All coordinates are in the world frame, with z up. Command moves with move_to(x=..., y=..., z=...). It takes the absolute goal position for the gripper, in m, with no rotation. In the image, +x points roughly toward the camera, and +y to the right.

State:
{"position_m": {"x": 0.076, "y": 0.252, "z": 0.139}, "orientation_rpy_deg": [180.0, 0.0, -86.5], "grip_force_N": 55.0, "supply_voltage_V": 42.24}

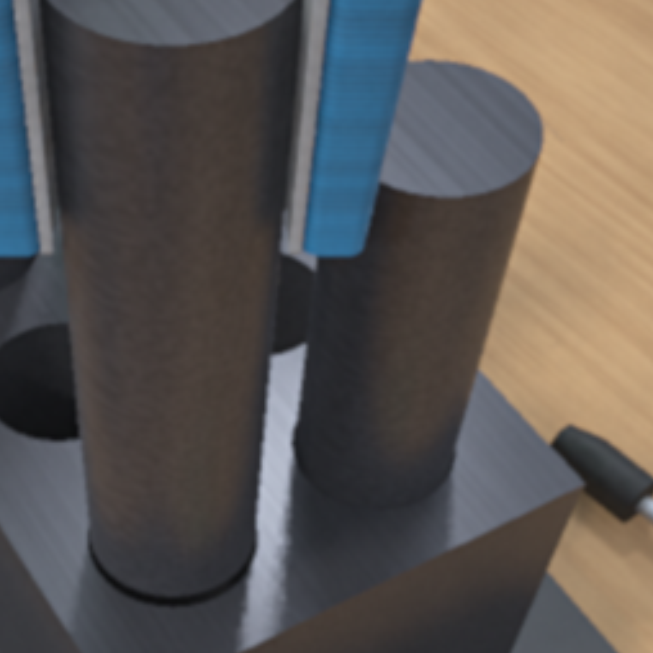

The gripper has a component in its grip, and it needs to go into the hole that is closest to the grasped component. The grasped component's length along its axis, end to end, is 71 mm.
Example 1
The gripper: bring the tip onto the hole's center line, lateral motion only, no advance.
move_to(x=0.076, y=0.252, z=0.139)
